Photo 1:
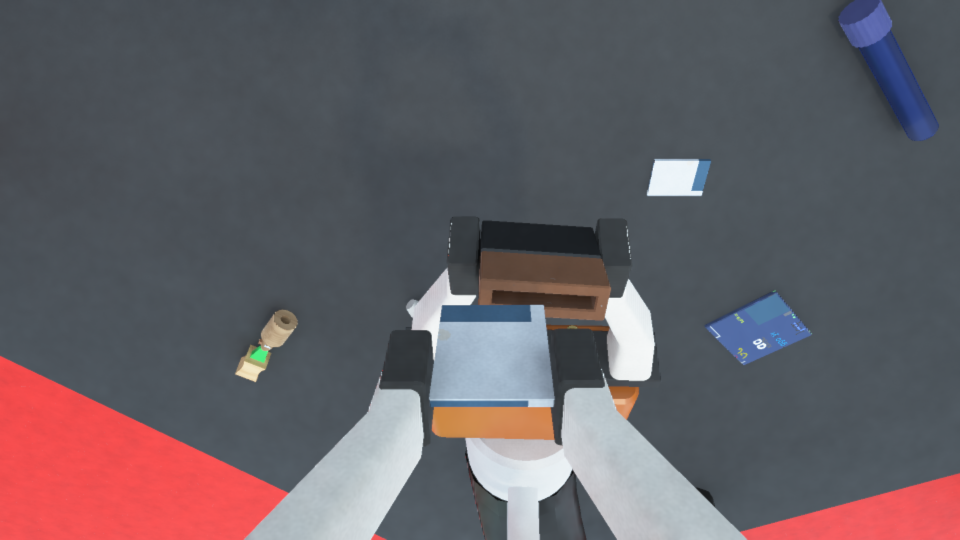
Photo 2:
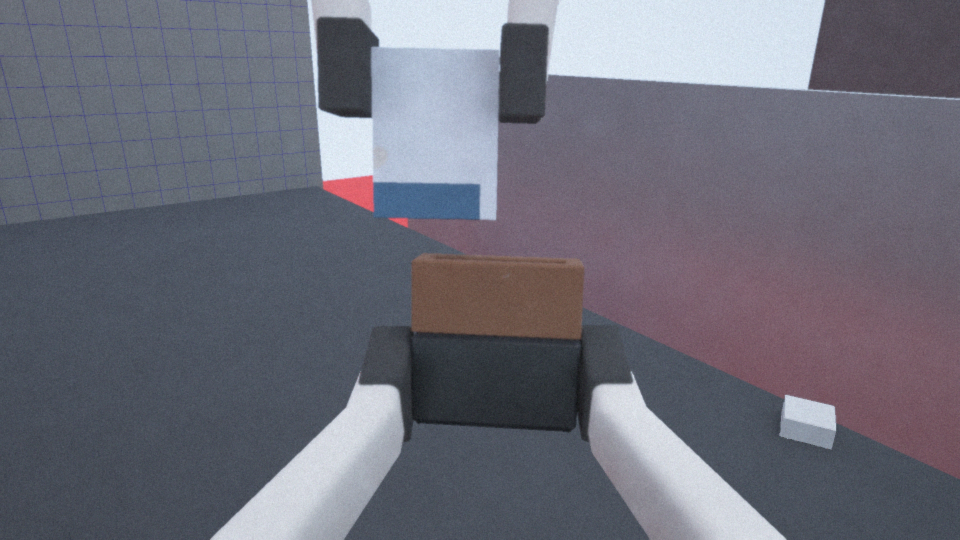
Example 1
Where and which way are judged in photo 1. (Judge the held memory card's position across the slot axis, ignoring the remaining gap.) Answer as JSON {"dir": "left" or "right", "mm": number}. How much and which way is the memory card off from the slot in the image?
{"dir": "left", "mm": 12}
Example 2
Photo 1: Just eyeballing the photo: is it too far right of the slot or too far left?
It's too far left.
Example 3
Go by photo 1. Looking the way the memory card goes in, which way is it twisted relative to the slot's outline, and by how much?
Counterclockwise, 5°
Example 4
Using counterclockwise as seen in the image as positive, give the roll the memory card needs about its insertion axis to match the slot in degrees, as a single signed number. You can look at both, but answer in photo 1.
-5
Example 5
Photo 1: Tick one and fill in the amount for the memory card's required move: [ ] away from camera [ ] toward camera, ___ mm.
Away from camera, 4 mm
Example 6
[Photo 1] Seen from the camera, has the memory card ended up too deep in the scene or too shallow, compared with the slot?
Too shallow
